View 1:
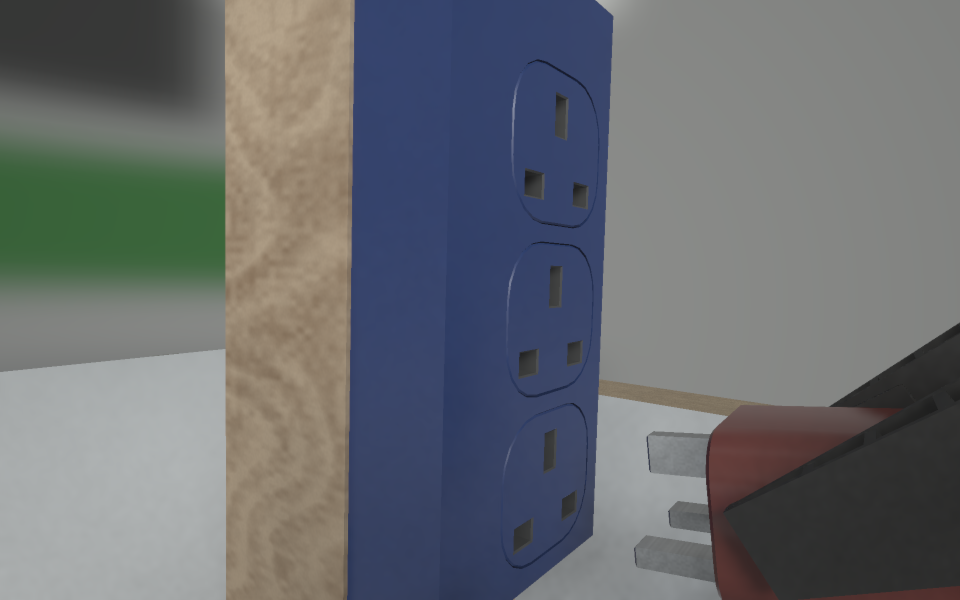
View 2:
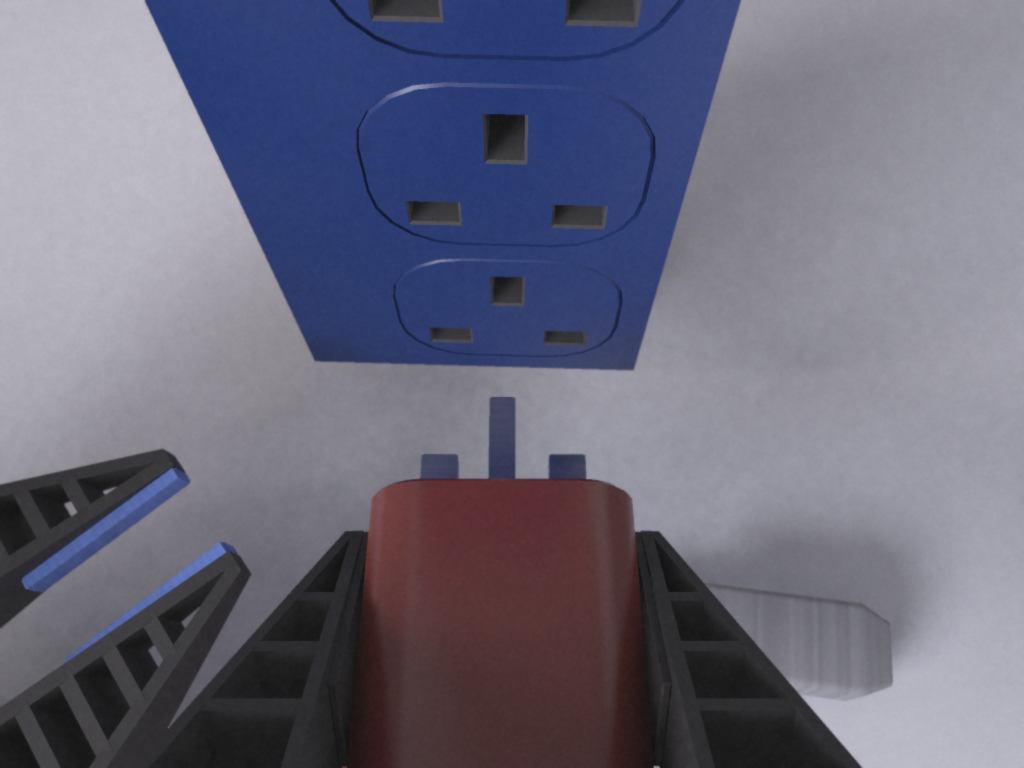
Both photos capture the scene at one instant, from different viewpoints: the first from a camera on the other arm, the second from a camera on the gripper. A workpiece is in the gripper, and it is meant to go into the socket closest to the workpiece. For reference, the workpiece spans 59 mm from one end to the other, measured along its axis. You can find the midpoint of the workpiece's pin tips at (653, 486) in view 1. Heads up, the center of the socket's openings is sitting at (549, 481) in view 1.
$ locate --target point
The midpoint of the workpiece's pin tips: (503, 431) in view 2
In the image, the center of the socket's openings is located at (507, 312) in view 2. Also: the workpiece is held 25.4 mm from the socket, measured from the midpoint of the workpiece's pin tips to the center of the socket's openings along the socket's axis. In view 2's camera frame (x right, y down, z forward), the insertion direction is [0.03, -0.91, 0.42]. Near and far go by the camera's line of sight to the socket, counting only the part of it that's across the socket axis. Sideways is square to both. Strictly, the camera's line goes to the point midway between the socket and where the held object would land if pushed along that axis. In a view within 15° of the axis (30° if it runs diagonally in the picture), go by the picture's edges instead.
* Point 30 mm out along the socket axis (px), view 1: (673, 516)
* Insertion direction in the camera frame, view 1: [-0.80, -0.06, 0.60]
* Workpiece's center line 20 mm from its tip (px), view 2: (502, 545)
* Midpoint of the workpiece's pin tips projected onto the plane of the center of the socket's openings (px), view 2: (508, 298)
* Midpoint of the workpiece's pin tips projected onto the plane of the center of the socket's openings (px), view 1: (550, 460)
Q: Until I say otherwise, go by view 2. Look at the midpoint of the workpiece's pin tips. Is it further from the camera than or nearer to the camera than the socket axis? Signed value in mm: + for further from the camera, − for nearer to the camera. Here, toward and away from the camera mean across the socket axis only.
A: -5.2
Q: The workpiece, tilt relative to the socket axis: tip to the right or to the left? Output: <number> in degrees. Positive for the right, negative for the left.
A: -2
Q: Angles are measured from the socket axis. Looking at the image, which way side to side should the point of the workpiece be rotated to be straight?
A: Right
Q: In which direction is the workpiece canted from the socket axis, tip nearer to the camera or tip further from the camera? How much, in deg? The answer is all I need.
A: 8° further
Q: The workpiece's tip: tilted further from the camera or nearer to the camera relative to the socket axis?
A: Further
